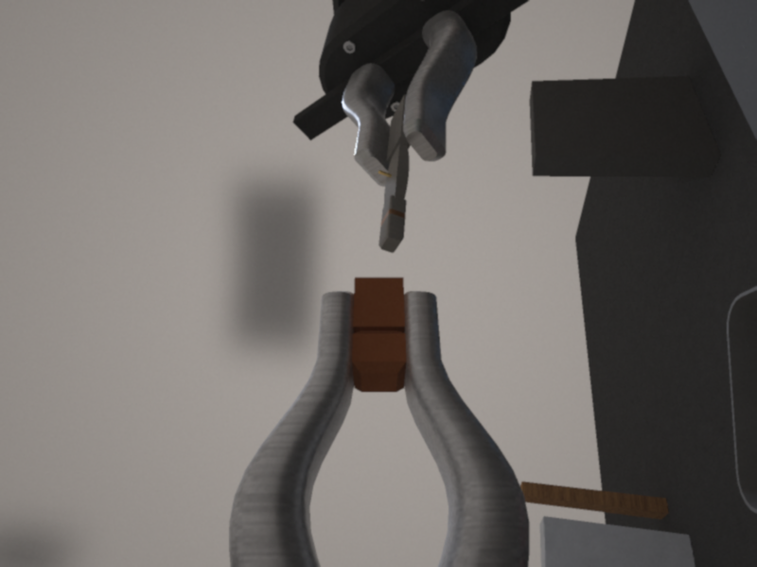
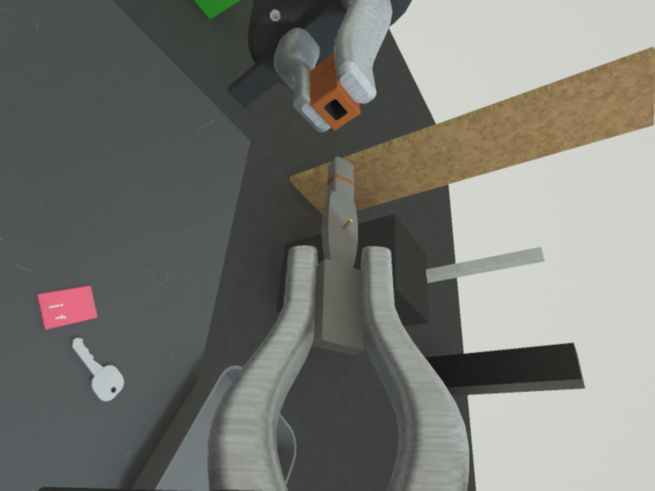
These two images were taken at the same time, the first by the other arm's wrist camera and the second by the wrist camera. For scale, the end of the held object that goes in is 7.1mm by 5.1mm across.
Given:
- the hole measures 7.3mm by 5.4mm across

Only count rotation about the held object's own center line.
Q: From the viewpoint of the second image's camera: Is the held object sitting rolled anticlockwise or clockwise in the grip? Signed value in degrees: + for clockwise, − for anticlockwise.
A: 31
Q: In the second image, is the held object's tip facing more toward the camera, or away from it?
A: Away
